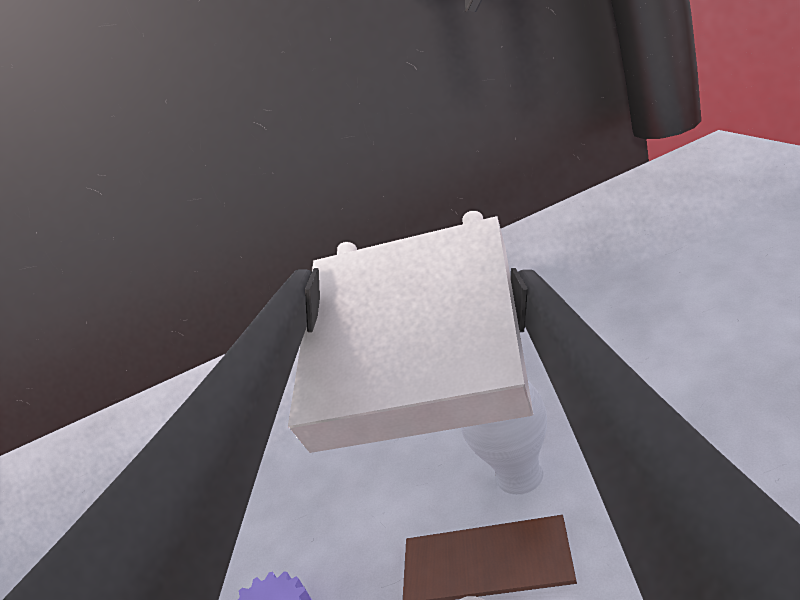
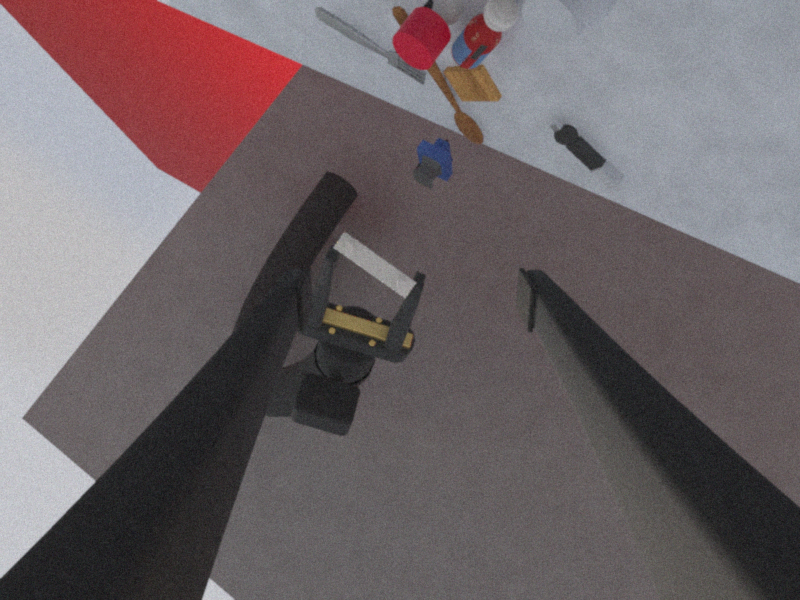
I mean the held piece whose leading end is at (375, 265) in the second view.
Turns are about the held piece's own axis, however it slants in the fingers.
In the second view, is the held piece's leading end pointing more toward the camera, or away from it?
toward

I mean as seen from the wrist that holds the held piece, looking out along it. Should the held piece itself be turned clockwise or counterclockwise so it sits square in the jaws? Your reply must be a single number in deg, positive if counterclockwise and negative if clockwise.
-17.8

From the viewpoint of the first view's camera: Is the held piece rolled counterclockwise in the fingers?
yes
